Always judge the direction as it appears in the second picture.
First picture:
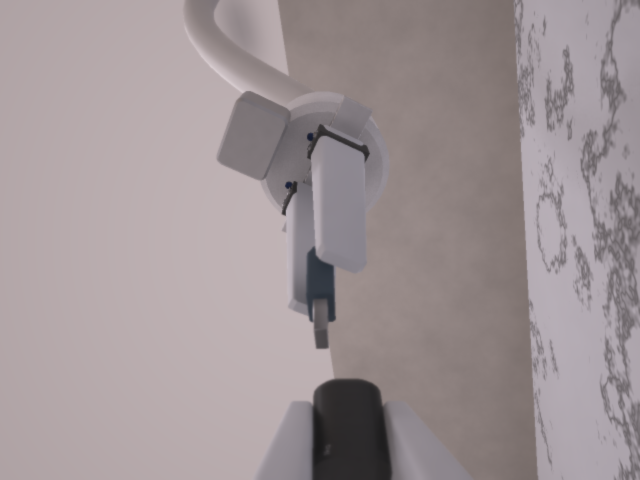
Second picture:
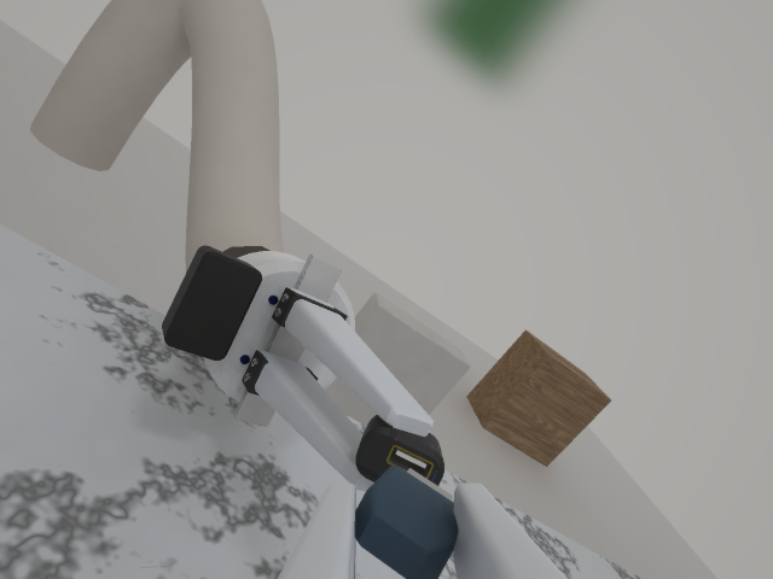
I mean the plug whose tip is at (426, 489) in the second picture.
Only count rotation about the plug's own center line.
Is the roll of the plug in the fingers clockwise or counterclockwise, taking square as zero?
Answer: clockwise
